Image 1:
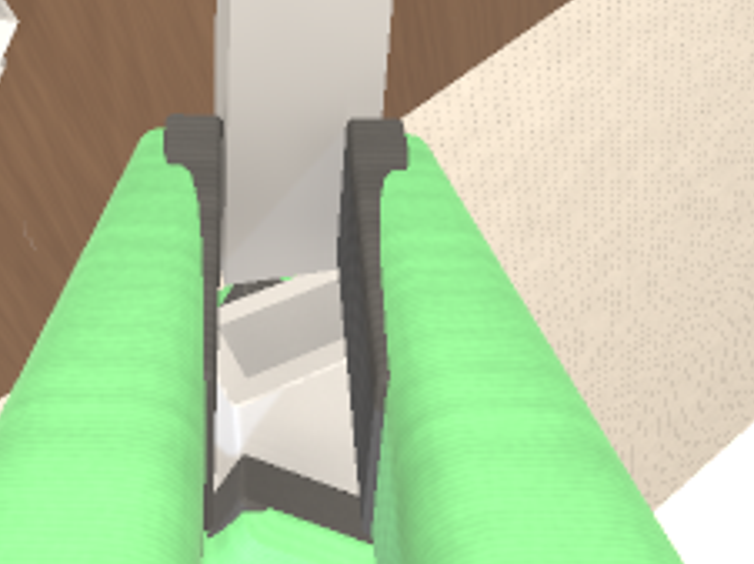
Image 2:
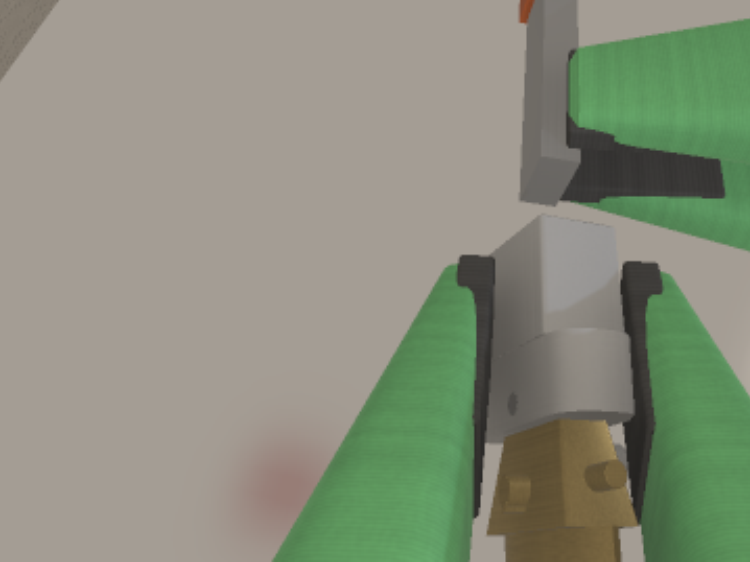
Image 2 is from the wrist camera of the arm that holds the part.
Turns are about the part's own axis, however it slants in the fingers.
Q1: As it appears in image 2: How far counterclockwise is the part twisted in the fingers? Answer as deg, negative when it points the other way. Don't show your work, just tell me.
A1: -25.3
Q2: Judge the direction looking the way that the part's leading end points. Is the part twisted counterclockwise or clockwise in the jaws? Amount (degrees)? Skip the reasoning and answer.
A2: Clockwise, 25.3 deg
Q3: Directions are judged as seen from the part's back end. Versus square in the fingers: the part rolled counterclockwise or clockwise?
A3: Clockwise
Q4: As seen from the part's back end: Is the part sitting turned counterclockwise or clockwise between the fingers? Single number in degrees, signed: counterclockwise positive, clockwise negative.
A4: -25.3
